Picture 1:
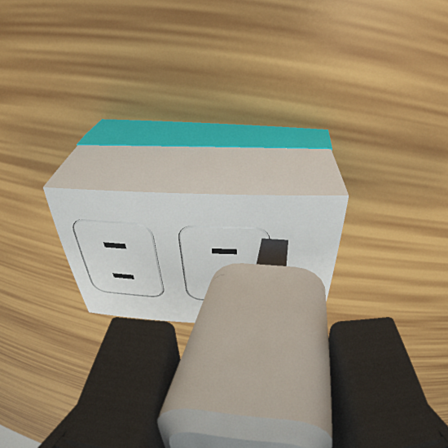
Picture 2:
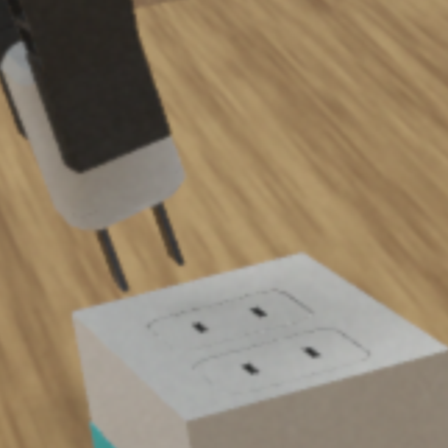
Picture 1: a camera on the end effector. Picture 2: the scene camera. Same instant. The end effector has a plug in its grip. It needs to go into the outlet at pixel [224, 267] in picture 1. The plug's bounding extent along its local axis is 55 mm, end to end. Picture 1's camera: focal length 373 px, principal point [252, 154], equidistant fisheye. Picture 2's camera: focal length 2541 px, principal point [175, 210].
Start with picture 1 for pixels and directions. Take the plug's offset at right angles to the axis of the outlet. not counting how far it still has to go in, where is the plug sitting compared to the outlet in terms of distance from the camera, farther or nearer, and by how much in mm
nearer, 11.5 mm
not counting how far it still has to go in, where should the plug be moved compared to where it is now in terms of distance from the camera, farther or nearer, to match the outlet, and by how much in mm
farther, 11.5 mm
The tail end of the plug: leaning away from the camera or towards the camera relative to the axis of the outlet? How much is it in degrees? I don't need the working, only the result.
towards, 11°
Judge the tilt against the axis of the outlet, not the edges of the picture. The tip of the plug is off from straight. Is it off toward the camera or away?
away
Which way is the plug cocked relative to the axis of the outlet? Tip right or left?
right
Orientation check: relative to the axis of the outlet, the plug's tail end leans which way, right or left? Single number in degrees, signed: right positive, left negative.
-7
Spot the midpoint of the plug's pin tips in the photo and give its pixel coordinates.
[274, 263]
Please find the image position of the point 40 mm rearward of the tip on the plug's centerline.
[254, 395]
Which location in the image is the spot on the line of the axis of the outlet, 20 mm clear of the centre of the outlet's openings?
[220, 324]
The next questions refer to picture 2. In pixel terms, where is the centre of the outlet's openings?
[229, 319]
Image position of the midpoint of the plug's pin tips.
[150, 274]
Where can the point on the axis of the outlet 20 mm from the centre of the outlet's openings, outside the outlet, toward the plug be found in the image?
[213, 226]
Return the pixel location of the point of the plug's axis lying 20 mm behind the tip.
[119, 190]
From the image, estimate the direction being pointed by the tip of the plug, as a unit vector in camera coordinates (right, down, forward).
[0.31, 0.85, 0.42]
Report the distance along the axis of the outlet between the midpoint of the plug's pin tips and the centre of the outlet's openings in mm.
9.5 mm
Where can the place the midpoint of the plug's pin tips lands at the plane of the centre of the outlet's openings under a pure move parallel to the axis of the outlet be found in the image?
[157, 317]
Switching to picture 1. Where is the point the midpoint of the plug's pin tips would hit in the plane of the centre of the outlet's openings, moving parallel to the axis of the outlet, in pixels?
[272, 238]
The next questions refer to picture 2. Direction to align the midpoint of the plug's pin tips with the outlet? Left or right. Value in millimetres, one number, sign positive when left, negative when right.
-14.4
